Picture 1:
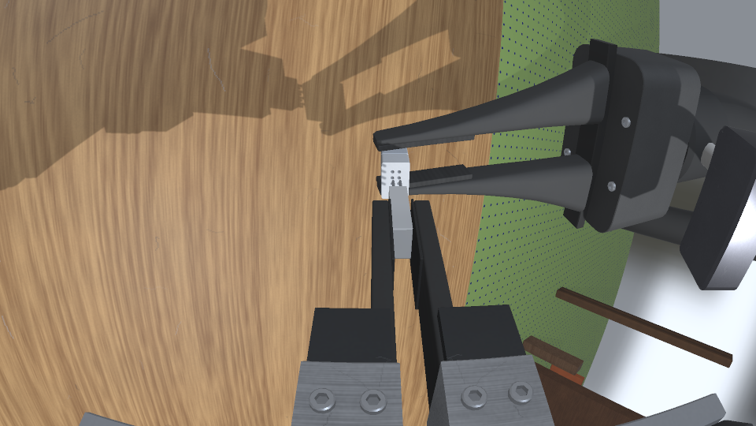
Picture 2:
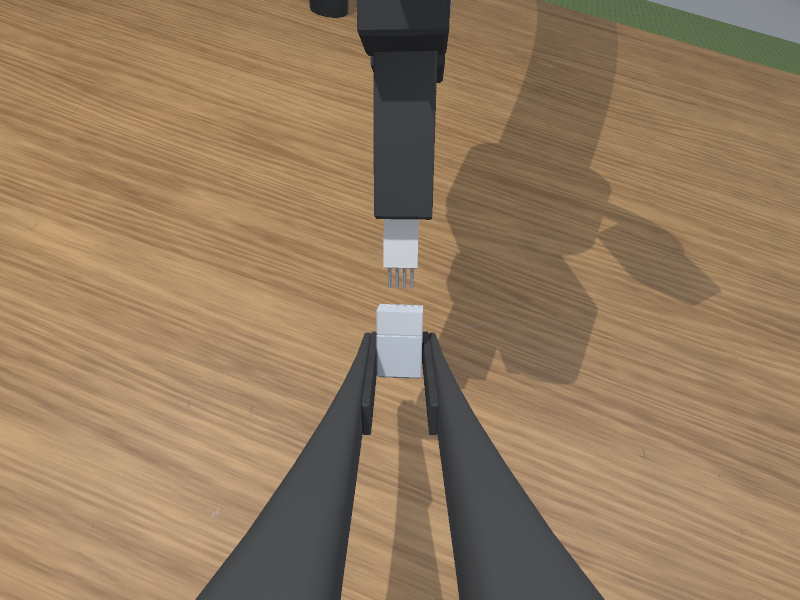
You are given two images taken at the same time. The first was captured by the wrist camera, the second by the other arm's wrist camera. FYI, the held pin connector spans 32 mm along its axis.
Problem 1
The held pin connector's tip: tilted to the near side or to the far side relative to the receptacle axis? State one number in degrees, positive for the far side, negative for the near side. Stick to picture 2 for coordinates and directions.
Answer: 0
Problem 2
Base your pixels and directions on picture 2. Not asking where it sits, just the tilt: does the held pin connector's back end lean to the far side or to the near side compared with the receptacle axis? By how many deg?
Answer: 0°
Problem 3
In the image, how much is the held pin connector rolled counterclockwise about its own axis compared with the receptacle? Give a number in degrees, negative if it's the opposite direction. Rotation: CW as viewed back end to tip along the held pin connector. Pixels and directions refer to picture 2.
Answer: 0
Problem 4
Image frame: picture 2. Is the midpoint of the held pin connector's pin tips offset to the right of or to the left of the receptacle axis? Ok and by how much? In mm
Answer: 0.0 mm
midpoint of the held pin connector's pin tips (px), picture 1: [396, 190]
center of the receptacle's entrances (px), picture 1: [395, 180]
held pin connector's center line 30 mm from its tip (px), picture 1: [401, 239]
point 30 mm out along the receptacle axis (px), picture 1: [399, 225]
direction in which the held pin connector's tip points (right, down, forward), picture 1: [0.00, -0.53, 0.85]
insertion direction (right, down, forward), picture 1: [0.00, -0.53, 0.85]
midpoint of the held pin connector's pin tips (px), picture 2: [400, 287]
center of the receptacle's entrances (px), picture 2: [400, 308]
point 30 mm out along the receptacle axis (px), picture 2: [401, 219]
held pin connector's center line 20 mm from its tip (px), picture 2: [401, 227]
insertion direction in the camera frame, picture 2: [-0.01, 0.97, 0.23]
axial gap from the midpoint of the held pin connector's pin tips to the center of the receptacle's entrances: 7.4 mm
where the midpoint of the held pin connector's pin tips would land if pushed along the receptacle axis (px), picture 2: [400, 308]
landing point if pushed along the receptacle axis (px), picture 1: [395, 180]
